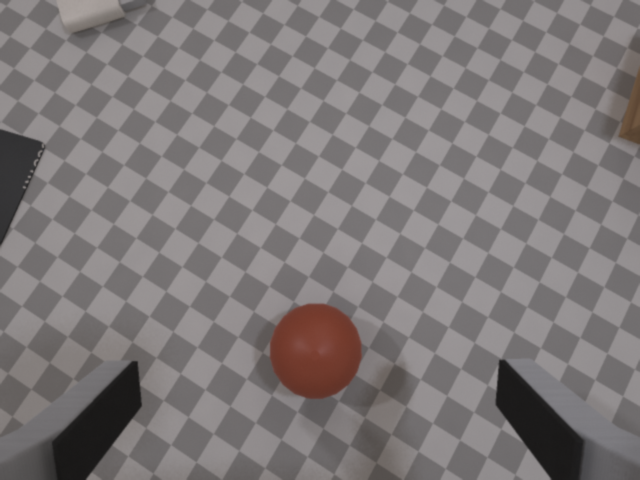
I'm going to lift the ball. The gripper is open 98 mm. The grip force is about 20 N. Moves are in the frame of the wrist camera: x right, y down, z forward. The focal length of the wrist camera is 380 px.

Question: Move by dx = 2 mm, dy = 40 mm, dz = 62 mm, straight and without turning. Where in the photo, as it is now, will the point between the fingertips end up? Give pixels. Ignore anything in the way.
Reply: (322, 421)

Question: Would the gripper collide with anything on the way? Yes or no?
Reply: Yes

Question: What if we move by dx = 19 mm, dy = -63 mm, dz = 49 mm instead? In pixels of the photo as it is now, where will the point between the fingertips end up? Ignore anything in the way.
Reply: (366, 182)
